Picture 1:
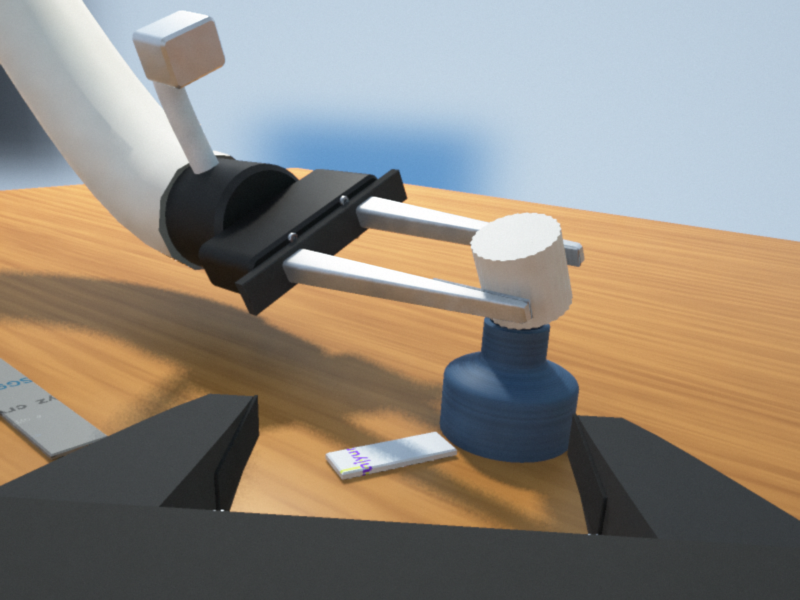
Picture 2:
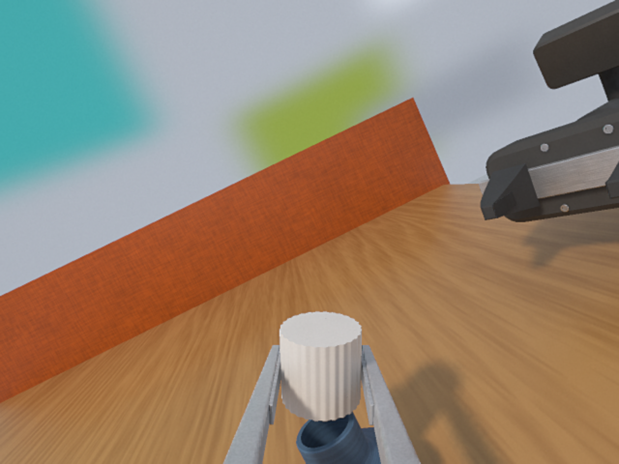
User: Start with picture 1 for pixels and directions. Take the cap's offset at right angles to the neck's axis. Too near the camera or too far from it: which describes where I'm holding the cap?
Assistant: Too near the camera.
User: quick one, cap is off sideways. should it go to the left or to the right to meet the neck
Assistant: to the left
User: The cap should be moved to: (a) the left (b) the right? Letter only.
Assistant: a
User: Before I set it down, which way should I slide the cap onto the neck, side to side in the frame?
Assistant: Left
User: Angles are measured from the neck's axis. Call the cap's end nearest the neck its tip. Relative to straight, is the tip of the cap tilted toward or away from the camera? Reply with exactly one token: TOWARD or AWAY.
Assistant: AWAY
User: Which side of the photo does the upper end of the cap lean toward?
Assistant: The left.
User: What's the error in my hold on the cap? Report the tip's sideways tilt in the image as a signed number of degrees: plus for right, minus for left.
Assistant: 15.0°
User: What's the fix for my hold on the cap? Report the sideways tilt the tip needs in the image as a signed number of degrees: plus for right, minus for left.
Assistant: -15.0°
